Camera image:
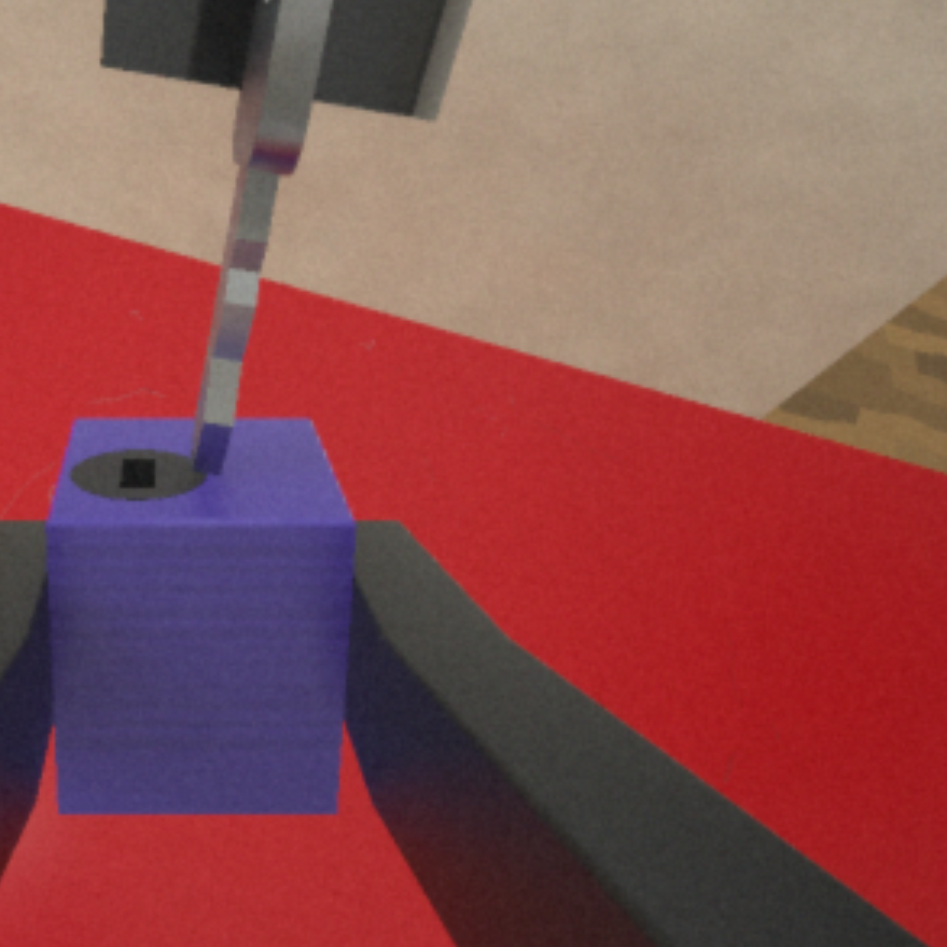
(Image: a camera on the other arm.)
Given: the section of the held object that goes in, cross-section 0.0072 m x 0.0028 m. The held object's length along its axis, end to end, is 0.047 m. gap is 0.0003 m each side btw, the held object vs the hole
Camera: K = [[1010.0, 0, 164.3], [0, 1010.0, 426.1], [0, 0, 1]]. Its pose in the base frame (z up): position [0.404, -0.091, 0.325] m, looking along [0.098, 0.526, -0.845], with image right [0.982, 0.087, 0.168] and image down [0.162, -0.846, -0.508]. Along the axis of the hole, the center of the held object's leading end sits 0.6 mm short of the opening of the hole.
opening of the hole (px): [138, 473]
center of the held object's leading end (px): [205, 469]
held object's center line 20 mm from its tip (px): [242, 263]
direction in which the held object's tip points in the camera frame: [-0.15, 0.94, 0.32]
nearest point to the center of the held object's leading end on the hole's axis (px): [138, 468]
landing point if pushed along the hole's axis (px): [205, 474]
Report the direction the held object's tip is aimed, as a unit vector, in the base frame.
[0.03, -0.64, -0.77]
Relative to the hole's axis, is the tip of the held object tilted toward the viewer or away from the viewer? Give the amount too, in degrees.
0 deg
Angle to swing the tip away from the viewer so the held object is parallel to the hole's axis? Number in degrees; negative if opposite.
0
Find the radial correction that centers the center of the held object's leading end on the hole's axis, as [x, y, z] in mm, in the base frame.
[-6.3, -0.3, -1.3]
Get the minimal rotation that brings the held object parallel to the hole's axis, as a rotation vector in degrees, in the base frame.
[0, -7, 6]
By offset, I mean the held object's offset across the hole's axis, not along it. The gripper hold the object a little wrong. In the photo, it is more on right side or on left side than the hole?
Right side
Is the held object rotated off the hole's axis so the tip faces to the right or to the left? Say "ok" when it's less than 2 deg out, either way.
left
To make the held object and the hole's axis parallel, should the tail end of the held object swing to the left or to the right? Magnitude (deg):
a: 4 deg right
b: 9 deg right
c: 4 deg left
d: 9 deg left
d
